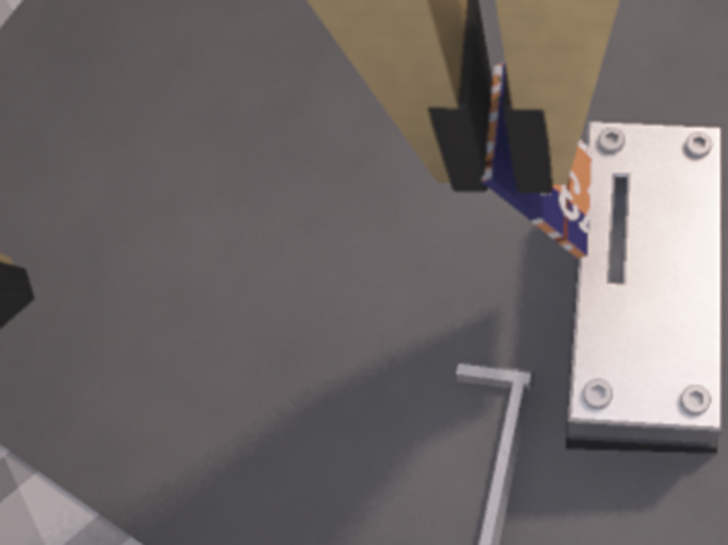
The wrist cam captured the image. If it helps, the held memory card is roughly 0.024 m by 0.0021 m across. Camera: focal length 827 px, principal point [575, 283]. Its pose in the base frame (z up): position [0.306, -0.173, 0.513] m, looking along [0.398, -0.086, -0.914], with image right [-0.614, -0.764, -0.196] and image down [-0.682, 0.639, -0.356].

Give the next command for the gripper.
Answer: Swing the held memory card's rear end 30 deg right and 3 deg to the near side, pivoting on its leading end. Shift the held memory card 7.0 mm right. Then slide it straight in.
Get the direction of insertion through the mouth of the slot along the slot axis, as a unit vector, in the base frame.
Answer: [0.13, 0.14, -0.98]
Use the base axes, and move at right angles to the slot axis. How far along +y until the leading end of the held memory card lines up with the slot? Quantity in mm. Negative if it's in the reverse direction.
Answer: -4.9
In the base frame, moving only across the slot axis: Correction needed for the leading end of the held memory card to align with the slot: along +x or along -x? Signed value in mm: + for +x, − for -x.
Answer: -4.8
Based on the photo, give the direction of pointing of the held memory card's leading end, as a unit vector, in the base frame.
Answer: [-0.25, -0.21, -0.94]
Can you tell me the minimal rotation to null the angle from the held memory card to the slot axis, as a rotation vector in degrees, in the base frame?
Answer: [20, -22, 0]
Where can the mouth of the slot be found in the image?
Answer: [618, 227]
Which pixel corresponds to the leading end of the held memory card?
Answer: [585, 204]
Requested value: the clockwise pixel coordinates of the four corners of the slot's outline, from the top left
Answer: [615, 174], [627, 175], [622, 281], [609, 281]
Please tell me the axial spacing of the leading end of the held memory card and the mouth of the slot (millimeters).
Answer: 9.5
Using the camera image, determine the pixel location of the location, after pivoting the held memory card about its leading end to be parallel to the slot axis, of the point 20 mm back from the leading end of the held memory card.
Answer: [586, 154]
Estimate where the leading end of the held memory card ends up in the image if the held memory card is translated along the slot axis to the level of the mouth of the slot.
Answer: [585, 224]
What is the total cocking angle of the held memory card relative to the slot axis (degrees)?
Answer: 30
